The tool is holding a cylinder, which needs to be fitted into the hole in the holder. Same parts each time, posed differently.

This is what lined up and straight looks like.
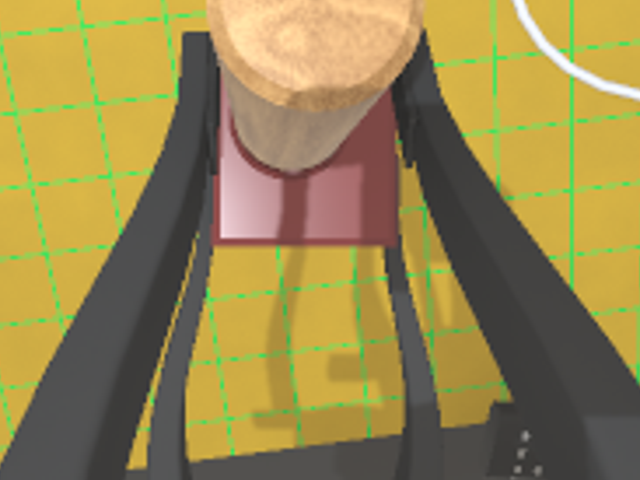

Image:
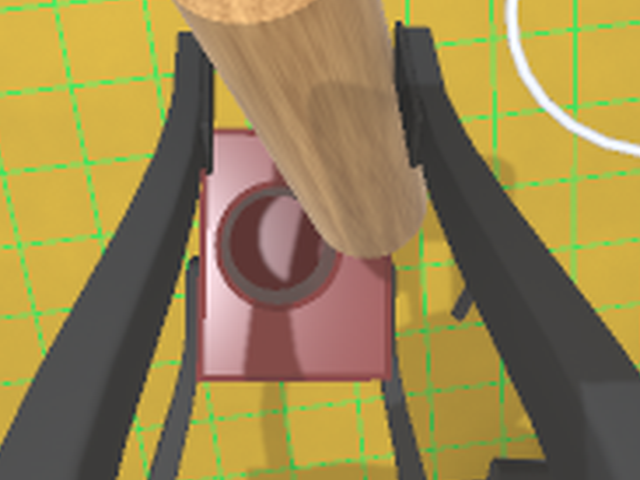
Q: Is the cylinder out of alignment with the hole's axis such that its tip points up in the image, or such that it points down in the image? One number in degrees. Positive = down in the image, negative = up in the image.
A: 16
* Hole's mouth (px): [279, 245]
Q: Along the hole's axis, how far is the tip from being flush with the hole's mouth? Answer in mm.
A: Unclear from nearly end-on: probably 1 to 25 mm. A look from the side would help.

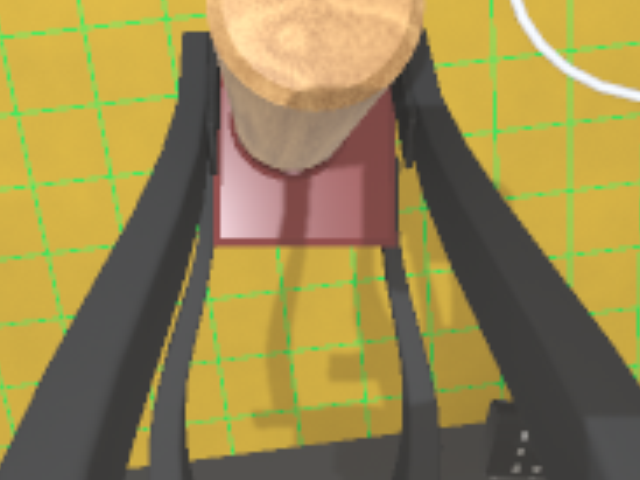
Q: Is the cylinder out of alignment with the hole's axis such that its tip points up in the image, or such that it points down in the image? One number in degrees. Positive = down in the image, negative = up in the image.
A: 0
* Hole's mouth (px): [290, 120]
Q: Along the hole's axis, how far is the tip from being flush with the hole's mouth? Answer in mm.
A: Unclear from nearly end-on: probably 7 to 33 mm. A look from the side would help.

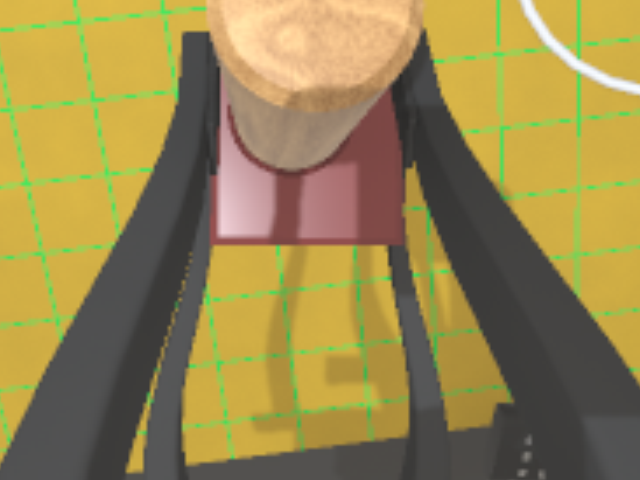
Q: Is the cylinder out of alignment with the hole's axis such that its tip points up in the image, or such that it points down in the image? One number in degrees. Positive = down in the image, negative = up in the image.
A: 0
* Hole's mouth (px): [291, 112]
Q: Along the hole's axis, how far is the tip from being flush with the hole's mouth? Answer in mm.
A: Unclear from nearly end-on: probably 0 to 19 mm. A look from the side would help.

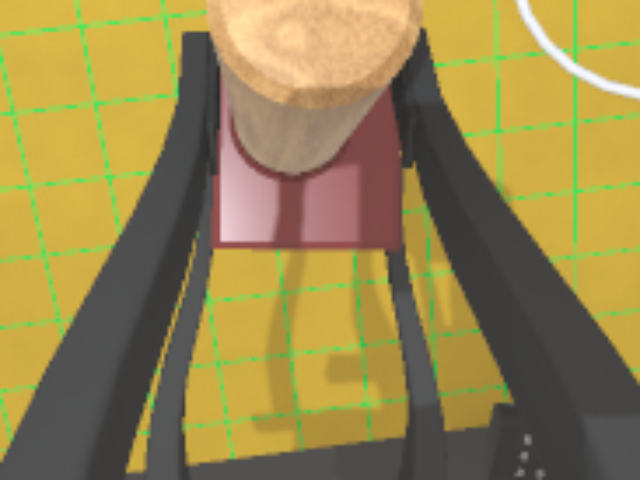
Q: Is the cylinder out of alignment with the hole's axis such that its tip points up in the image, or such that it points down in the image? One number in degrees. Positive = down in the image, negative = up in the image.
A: 1
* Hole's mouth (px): [291, 119]
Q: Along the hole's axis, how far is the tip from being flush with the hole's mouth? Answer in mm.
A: Unclear from nearly end-on: probably 0 to 25 mm. A look from the side would help.

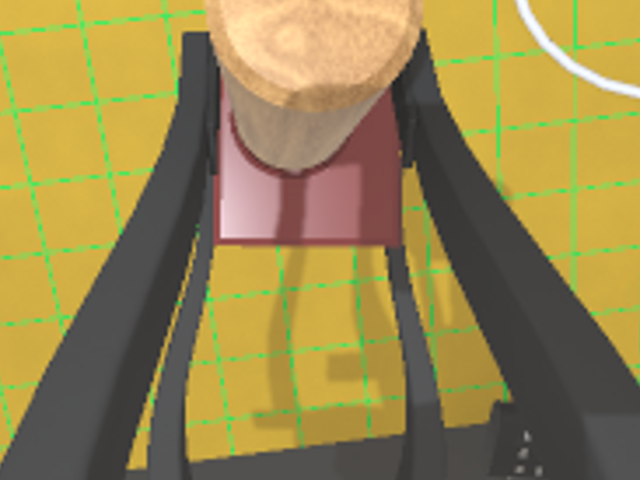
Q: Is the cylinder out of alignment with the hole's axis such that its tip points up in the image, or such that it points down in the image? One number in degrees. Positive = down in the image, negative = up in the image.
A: 0
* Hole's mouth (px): [291, 117]
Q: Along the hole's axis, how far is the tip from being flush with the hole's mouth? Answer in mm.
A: Unclear from nearly end-on: probably 1 to 27 mm. A look from the side would help.

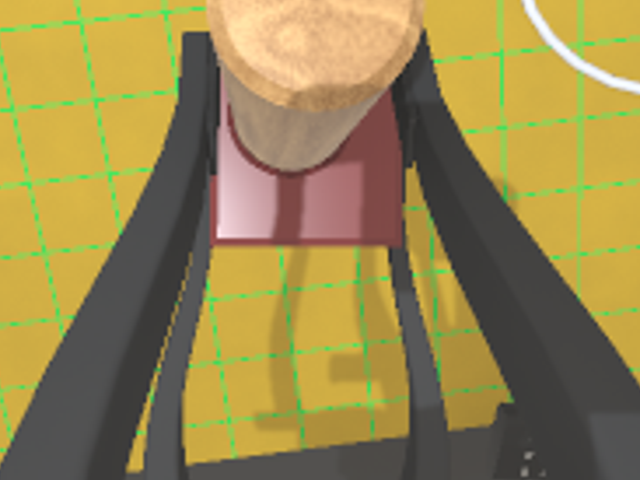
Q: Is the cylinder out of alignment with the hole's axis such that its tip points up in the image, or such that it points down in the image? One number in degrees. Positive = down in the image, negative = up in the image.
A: 0
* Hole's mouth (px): [291, 113]
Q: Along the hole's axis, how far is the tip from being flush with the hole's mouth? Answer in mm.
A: Unclear from nearly end-on: probably 0 to 19 mm. A look from the side would help.

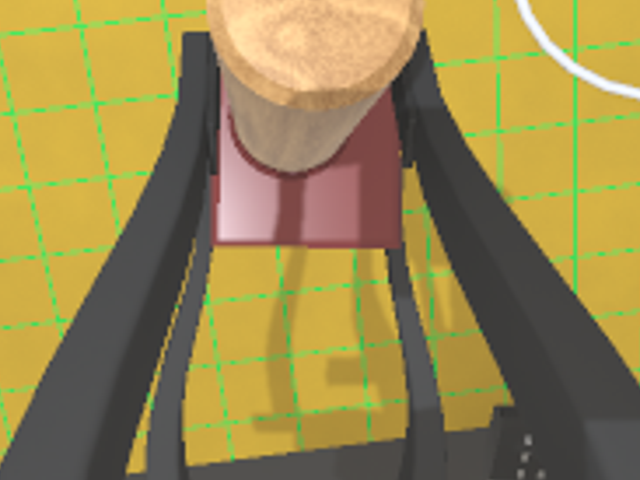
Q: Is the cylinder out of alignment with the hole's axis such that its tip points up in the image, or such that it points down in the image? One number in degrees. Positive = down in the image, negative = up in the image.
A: 0
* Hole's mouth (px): [291, 117]
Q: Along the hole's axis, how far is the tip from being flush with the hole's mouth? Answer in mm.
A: Unclear from nearly end-on: probably 0 to 24 mm. A look from the side would help.
